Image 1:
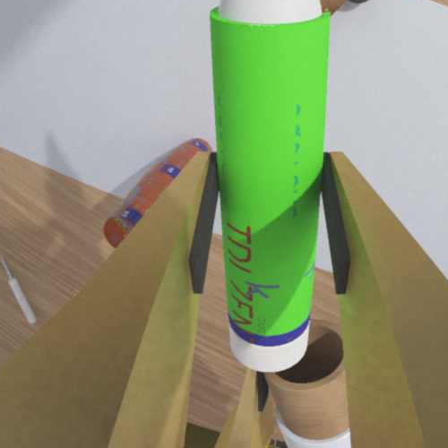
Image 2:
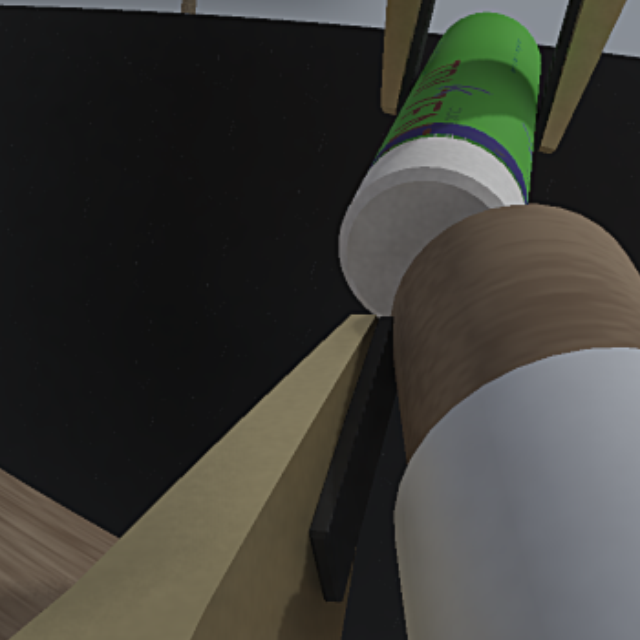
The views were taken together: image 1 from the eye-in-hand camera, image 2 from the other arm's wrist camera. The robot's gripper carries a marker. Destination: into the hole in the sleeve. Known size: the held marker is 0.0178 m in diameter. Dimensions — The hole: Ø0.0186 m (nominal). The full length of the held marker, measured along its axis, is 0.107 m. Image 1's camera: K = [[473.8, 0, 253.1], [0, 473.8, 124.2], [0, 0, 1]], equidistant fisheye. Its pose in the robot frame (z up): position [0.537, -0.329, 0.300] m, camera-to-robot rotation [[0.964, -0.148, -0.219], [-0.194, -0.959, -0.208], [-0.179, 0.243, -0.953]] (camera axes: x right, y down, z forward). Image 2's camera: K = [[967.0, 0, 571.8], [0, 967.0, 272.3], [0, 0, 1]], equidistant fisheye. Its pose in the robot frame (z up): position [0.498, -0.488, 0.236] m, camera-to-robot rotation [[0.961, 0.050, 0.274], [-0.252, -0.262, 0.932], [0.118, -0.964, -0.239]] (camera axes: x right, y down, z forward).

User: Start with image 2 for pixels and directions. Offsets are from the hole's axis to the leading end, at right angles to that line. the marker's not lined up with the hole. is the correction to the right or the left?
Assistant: to the right

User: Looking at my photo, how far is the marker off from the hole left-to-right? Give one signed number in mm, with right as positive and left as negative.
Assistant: -6 mm

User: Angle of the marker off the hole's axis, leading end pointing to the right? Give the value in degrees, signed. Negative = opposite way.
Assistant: -12

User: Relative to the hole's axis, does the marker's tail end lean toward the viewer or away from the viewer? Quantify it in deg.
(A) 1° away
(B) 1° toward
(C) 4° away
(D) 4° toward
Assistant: C

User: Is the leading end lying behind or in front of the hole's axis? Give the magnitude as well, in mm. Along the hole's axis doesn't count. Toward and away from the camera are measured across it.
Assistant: 5 mm in front

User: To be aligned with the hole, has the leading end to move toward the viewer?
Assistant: No
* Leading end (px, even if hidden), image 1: (268, 343)
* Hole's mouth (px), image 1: (306, 352)
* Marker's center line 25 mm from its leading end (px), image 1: (269, 269)
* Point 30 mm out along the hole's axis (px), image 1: (283, 265)
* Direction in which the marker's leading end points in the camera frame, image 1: [0.02, 0.89, 0.45]
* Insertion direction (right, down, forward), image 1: [0.23, 0.89, 0.39]
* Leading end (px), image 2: (428, 258)
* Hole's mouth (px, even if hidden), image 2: (517, 320)
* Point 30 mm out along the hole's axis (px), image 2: (473, 195)
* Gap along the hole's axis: 7 mm
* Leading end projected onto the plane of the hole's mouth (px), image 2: (436, 294)
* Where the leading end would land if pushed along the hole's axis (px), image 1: (274, 361)
